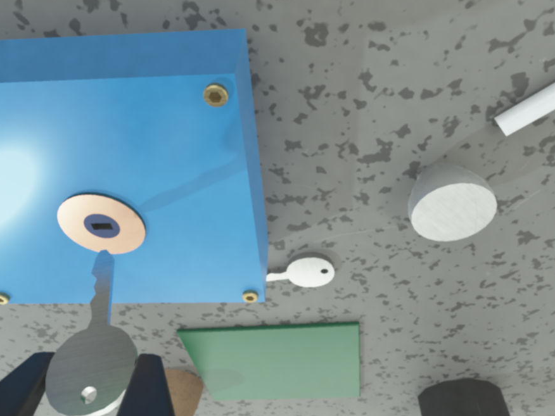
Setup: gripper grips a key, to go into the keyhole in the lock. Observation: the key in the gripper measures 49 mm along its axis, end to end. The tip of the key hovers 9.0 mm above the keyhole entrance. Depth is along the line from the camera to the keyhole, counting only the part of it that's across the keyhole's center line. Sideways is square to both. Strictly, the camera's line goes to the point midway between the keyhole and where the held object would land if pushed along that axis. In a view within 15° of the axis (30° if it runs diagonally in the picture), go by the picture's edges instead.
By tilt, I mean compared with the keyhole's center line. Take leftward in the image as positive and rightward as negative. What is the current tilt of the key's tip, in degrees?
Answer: 15°

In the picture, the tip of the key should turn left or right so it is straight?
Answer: right
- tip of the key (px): x=104, y=251
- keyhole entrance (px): x=101, y=226
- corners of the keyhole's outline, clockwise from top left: x=90, y=223, x=110, y=222, x=113, y=229, x=93, y=229
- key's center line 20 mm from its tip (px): x=99, y=308
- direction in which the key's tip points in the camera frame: [-0.20, -0.72, 0.66]
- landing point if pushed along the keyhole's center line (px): x=113, y=231
